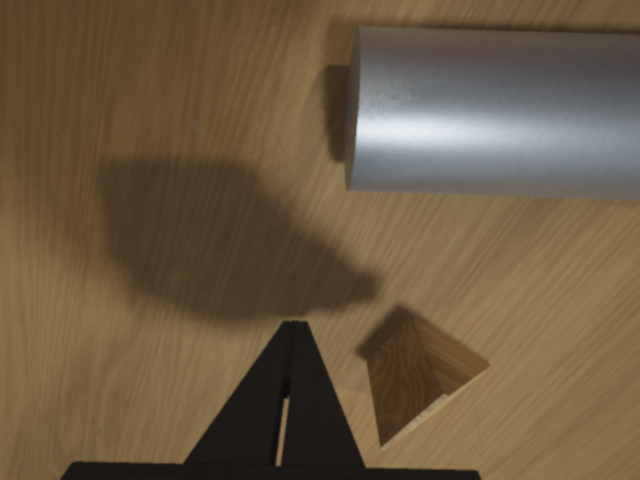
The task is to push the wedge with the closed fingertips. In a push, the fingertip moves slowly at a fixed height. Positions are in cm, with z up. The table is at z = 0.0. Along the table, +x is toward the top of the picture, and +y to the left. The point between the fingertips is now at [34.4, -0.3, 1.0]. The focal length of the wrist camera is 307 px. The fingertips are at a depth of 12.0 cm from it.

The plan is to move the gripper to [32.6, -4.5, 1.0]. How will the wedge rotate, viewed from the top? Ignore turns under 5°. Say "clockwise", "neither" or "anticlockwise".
neither
